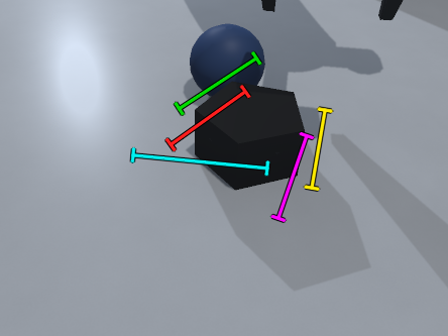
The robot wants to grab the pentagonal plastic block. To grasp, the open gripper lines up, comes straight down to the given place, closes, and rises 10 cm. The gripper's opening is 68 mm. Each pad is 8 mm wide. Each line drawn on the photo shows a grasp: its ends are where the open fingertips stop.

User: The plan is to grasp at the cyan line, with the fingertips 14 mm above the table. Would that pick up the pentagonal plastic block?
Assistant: No.
